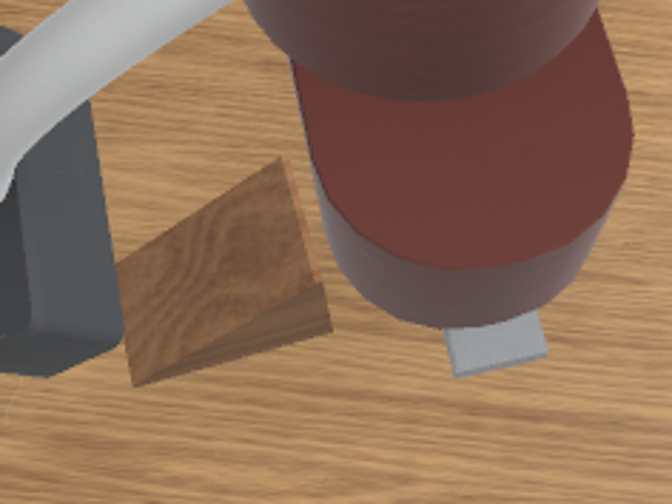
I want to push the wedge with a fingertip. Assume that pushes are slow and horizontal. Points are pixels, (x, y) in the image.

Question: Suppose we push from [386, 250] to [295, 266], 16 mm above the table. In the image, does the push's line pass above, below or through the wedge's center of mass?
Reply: Through it

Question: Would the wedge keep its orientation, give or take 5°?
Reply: Yes.
